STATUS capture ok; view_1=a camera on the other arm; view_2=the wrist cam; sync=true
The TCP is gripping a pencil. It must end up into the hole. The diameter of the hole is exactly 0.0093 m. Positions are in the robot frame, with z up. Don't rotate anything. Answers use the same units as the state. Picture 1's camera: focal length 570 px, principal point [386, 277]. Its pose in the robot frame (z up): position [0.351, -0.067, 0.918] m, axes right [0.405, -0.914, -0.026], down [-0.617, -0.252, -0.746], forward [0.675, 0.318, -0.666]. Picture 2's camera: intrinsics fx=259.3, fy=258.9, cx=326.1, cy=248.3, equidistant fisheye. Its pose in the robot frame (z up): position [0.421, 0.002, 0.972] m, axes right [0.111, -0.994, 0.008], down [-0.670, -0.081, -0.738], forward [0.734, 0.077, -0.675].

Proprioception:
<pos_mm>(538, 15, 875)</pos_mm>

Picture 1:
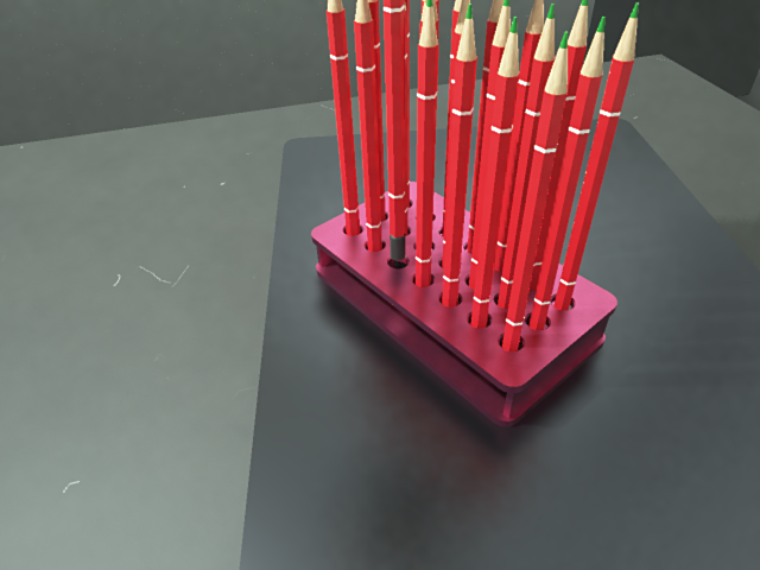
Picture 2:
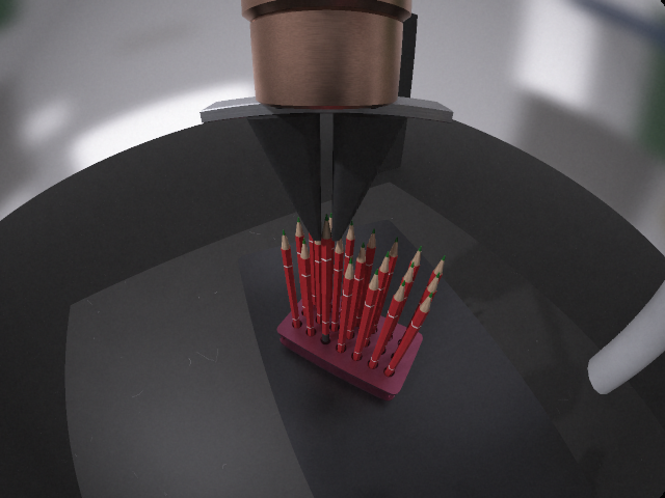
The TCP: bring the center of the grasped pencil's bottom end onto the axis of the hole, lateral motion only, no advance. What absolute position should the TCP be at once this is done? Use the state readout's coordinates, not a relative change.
(538, 15, 875)
